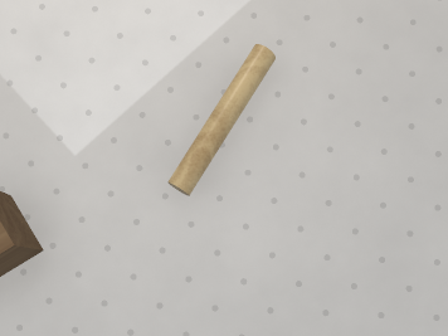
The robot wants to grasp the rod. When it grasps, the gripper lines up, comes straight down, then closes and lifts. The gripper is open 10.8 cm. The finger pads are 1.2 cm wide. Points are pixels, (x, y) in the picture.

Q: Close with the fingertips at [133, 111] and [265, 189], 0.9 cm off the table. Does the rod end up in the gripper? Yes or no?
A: Yes
